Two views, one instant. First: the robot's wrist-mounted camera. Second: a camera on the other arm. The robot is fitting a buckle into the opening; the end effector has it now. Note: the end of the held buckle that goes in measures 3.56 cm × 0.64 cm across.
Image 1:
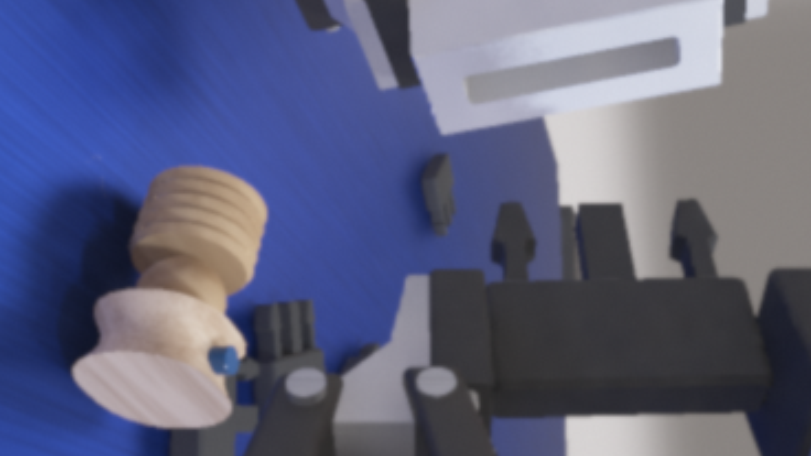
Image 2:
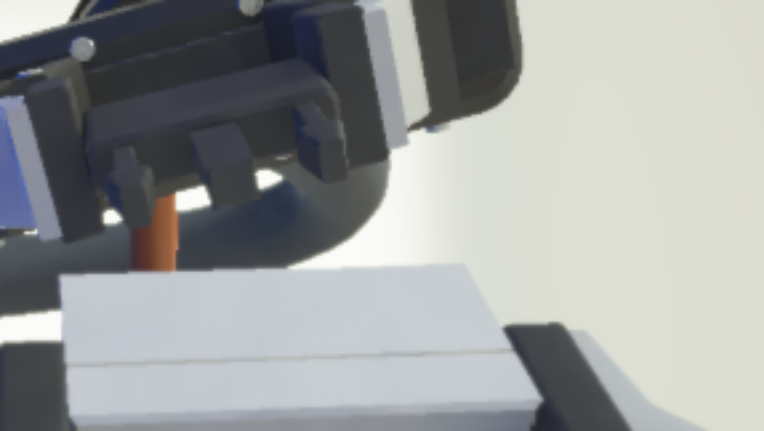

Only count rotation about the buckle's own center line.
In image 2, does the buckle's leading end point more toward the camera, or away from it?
Toward
